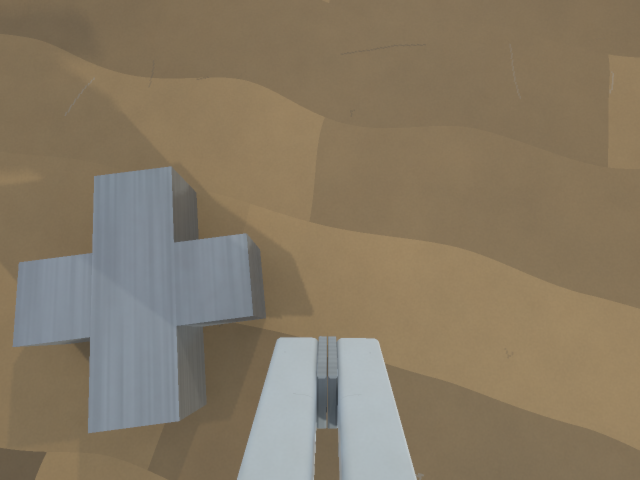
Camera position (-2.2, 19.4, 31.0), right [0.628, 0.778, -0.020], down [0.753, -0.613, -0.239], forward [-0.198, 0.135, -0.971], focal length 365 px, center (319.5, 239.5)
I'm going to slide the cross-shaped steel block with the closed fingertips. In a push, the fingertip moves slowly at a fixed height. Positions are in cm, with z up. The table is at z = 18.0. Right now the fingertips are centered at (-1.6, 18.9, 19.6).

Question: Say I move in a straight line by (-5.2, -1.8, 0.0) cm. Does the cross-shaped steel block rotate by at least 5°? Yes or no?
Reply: Yes
